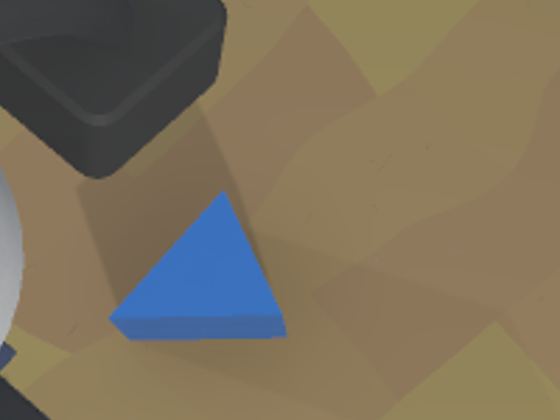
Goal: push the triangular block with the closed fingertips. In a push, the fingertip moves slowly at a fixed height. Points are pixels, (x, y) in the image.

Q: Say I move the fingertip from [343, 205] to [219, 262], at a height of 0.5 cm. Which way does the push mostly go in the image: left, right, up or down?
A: left

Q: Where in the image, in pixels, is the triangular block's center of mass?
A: [211, 287]

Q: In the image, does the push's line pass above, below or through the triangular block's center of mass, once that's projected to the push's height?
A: Above it

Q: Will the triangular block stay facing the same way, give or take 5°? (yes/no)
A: no
